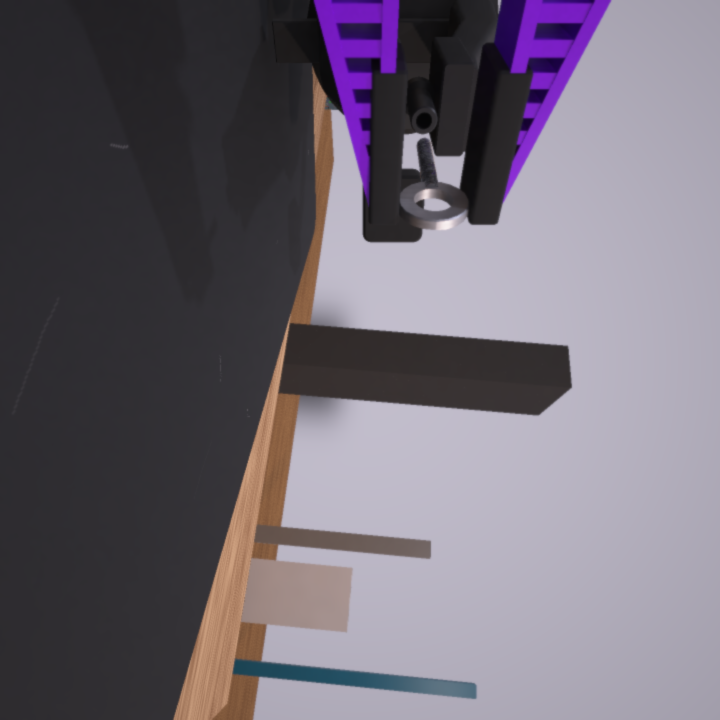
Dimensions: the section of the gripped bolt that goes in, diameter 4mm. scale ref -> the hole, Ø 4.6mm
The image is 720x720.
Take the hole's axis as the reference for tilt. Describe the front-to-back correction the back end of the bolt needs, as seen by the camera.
Leaning toward the camera
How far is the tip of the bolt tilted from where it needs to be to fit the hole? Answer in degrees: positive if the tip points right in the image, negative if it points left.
+2°
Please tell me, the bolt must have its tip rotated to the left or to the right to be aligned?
To the left.
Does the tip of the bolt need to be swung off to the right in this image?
No.
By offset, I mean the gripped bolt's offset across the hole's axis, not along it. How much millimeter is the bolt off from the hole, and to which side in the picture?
1.5 mm to the left
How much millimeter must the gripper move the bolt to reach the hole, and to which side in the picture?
1.5 mm to the right
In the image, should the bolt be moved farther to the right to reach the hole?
Yes
